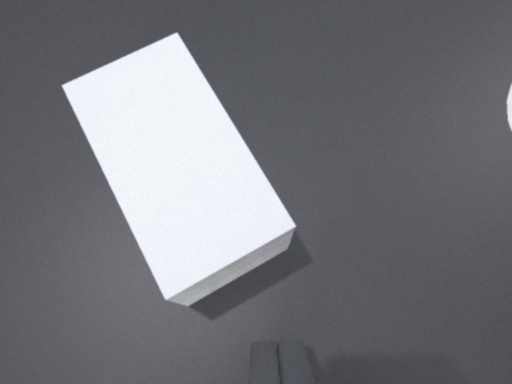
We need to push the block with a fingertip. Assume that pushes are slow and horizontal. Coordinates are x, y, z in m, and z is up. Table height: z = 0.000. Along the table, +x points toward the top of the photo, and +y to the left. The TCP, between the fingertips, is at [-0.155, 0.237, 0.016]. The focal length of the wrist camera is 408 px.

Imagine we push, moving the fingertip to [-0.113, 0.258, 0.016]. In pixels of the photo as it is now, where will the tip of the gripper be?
[214, 238]

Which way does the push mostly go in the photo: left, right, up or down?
up

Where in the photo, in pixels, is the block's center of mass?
[182, 173]

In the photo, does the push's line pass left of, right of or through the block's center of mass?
Through it

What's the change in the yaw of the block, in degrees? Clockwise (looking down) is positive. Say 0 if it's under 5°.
0
